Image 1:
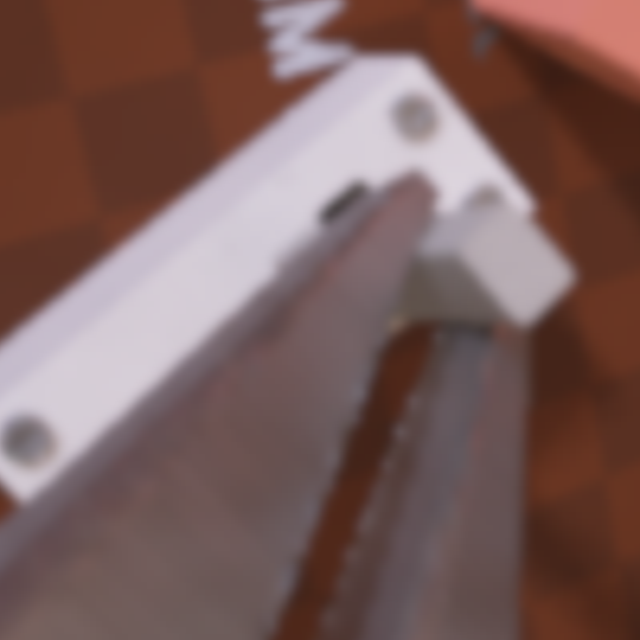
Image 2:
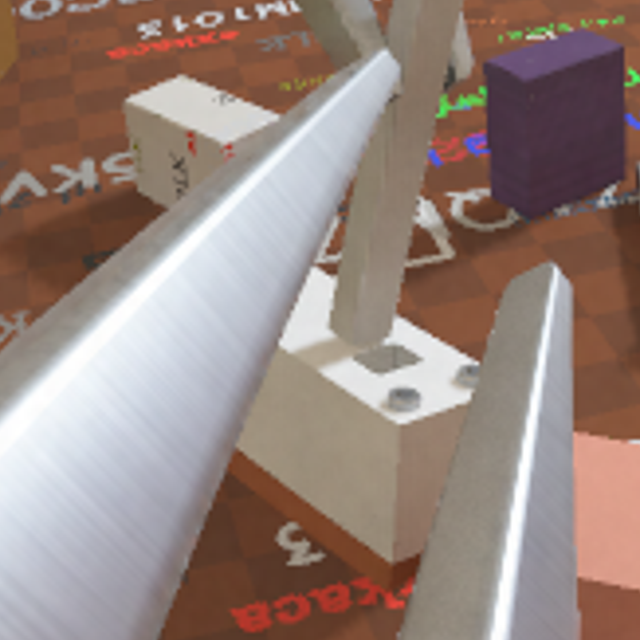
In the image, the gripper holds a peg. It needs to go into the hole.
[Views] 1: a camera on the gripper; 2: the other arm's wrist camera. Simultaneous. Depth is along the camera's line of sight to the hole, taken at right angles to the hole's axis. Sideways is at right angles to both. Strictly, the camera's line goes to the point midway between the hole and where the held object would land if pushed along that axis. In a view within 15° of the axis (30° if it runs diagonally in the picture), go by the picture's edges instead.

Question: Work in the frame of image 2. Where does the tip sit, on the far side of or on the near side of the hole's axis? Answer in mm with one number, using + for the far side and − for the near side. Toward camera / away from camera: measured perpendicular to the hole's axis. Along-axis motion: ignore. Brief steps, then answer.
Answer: Image 2: tip at (359, 331), hole at (387, 358)
Image 1: tip at (316, 270), hole at (363, 227)
Let g be the gap along the axis, d the offset away from image 2's camera, and s the offset to the right in image 2
s ≈ -5.7 mm
In image 2 it looks 4.7 mm out along the axis: 0.89 g + 0.45 d = 4.7
In image 1 it looks -3.9 mm out along the axis: 0.28 g - 0.91 d - 0.31 s = -3.9
Solving: g = 1.8 mm, d = 6.8 mm
Answer: 6.8
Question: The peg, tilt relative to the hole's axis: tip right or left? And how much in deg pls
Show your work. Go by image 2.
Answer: Tip at (359, 331)
50 mm back along its center line: (410, 83)
If it were straight, that would be at (376, 77)
The difference has a component of 33.4 px right
At about 5.57 px/mm, that's 33.4 / 5.57 = 6.0 mm
Its tail end leans asin(6.0 / 50) = 7° that way, so its tip points left
Answer: 7° left
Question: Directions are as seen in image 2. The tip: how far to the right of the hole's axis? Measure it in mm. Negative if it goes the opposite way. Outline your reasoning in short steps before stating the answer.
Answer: Tip at (359, 331), hole at (387, 358)
Gap along the axis ≈ 1.9 mm
Pushed straight in, it lands at (358, 340)
Its miss has a component of 30.0 px left
Scale that way ≈ 5.28 px/mm
Offset = 30.0 / 5.28 = 5.7 mm
Answer: -5.7
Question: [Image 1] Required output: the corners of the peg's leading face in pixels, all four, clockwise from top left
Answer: (268, 260), (312, 222), (363, 280), (321, 318)
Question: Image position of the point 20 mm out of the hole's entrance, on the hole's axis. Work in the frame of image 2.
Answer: (394, 260)
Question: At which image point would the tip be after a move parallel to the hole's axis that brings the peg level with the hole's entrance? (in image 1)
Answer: (313, 269)
